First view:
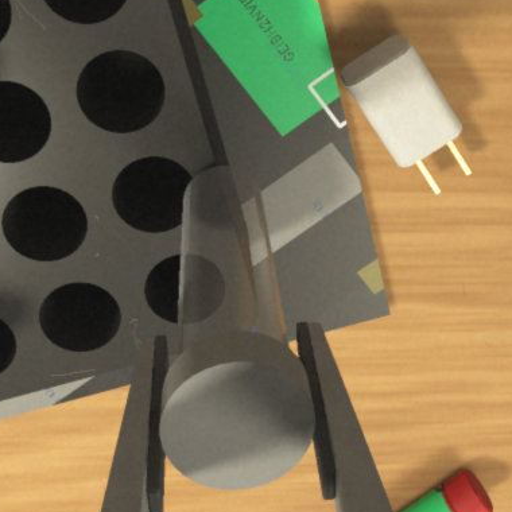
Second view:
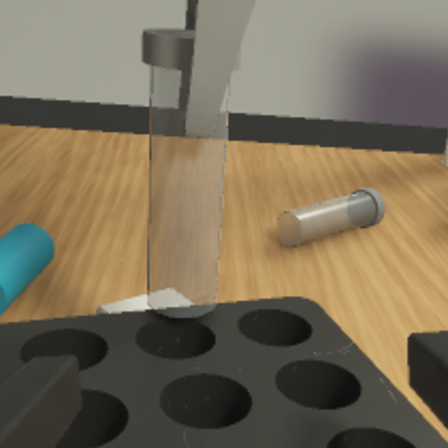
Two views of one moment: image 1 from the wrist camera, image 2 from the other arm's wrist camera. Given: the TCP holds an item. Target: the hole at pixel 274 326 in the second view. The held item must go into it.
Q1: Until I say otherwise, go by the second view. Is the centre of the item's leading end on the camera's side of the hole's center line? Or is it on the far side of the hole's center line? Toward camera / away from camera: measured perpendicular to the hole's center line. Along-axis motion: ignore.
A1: Far side

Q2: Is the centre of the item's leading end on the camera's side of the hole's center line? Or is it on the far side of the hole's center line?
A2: Far side

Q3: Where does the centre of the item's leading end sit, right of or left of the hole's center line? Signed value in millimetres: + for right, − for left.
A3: -30.4

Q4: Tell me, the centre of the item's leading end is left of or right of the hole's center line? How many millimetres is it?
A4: Left, 30.4 mm

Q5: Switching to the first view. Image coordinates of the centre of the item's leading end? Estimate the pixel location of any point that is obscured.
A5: (222, 200)

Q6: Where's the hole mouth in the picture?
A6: (185, 289)

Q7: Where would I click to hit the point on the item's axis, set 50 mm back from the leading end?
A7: (230, 309)

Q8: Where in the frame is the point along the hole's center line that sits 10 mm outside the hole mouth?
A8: (184, 310)

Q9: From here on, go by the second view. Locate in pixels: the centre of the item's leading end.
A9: (181, 303)

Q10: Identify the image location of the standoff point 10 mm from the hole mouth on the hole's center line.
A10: (278, 298)

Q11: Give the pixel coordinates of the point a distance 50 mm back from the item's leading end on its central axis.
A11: (187, 152)

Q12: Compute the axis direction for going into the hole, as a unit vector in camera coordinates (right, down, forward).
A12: [-0.08, 0.90, 0.42]

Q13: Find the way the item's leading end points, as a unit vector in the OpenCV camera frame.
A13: [-0.08, 0.90, 0.42]

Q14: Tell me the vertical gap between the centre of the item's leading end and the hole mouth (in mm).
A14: 1.3 mm

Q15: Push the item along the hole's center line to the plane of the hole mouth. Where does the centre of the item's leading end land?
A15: (181, 307)

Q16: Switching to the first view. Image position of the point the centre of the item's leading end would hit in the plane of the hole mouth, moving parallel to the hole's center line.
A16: (222, 198)
